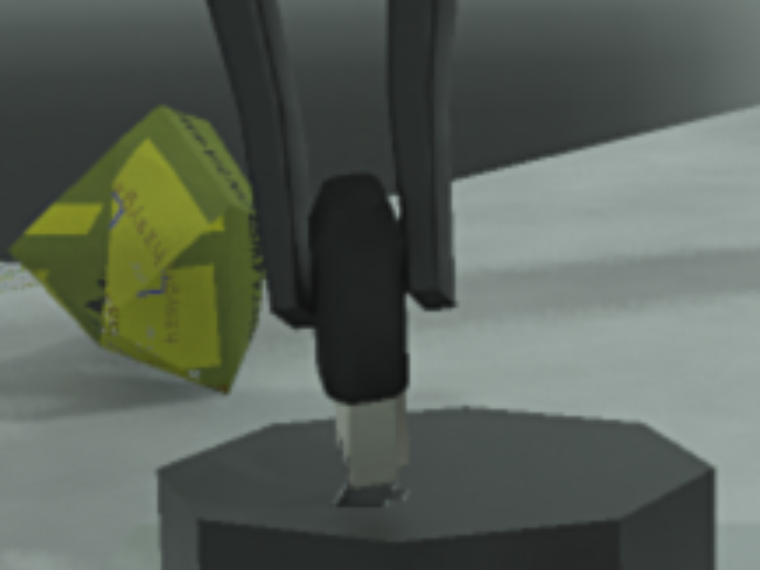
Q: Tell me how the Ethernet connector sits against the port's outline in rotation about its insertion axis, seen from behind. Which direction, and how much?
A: Counterclockwise, 19 degrees

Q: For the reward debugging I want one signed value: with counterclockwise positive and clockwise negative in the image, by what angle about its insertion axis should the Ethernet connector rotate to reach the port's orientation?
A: -19°

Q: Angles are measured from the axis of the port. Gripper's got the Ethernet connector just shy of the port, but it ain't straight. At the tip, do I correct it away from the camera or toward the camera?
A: Toward
